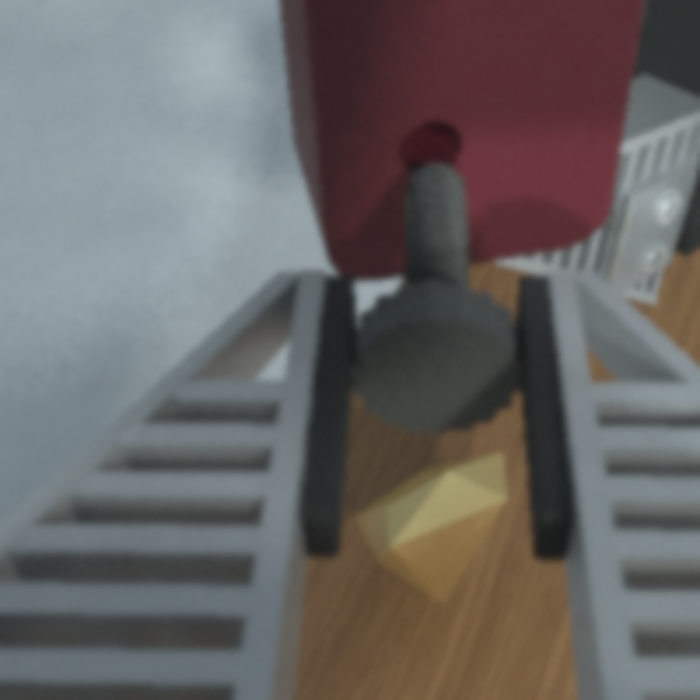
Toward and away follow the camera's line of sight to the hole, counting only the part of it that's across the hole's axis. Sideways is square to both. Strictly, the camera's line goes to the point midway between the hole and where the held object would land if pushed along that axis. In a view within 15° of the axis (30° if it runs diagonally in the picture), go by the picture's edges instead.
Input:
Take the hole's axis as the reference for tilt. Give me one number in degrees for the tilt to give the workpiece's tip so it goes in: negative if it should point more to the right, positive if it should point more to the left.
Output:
+14°
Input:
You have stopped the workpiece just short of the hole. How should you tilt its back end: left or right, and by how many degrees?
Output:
Right, 14°
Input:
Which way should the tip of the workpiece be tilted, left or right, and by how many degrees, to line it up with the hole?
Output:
Left, 14 degrees
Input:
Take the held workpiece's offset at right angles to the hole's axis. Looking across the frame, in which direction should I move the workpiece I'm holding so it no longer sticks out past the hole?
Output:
To the right.
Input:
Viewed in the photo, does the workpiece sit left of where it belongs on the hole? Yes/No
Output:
Yes
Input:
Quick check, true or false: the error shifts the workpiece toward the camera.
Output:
False
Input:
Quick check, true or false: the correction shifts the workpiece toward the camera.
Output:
True
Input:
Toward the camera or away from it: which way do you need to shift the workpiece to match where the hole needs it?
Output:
Toward
